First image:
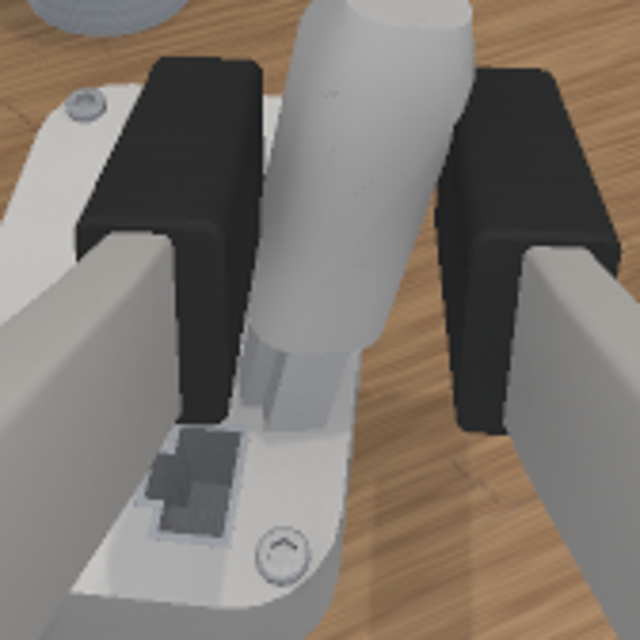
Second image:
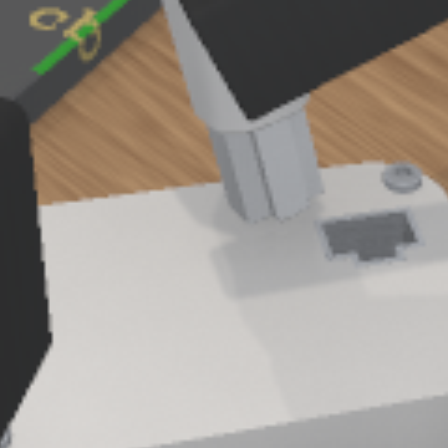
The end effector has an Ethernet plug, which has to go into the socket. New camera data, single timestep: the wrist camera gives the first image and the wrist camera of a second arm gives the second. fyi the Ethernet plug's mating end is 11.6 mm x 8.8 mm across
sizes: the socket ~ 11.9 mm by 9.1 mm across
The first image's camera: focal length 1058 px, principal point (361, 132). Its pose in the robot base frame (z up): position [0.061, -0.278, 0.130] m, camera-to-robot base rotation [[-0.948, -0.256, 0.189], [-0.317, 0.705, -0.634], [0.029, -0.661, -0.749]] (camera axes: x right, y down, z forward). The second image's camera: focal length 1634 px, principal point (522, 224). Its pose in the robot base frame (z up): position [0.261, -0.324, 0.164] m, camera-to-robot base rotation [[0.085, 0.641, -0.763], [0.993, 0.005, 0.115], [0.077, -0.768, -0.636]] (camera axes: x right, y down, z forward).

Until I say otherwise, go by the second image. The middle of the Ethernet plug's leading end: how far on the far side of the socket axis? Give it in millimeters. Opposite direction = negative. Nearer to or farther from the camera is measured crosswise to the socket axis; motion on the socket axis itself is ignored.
5.3

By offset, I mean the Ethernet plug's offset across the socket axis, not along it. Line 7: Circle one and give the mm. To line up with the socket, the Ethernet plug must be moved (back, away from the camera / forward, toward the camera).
Forward, toward the camera, 5.3 mm

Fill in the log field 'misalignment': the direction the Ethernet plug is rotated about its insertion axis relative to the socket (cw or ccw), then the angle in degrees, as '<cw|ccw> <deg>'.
ccw 16

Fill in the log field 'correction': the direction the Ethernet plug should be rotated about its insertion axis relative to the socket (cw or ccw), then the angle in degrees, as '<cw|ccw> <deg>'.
cw 16

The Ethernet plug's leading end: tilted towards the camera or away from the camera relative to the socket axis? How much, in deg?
8° towards

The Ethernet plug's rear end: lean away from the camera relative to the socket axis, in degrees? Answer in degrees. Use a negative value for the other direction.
8

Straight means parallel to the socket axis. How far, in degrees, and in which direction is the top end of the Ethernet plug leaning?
12° to the left

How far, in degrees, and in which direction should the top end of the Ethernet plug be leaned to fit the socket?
12° to the right

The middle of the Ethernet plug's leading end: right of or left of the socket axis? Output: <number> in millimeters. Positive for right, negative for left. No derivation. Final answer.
-12.6

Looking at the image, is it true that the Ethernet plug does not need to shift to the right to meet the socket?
No

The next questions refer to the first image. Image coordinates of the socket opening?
(200, 480)

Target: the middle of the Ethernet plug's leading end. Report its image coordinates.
(287, 388)

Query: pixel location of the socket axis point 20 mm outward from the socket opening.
(182, 392)

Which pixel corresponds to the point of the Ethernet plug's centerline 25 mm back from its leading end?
(331, 237)

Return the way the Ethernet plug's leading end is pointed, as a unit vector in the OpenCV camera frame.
[-0.22, 0.75, 0.62]

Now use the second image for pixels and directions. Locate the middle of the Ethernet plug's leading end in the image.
(277, 200)

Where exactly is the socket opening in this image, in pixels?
(369, 233)

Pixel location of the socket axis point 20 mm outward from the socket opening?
(372, 115)

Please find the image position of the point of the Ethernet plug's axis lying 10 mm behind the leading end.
(261, 138)

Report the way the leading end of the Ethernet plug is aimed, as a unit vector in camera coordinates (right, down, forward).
[0.14, 0.83, 0.54]

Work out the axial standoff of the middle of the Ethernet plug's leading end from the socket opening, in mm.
1.5

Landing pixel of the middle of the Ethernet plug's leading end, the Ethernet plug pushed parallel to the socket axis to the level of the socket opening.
(277, 208)

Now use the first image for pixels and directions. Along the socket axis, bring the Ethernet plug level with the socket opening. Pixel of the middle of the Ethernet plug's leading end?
(287, 394)

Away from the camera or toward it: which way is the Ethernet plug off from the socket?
away

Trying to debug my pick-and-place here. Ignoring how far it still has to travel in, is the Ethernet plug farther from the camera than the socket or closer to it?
Farther
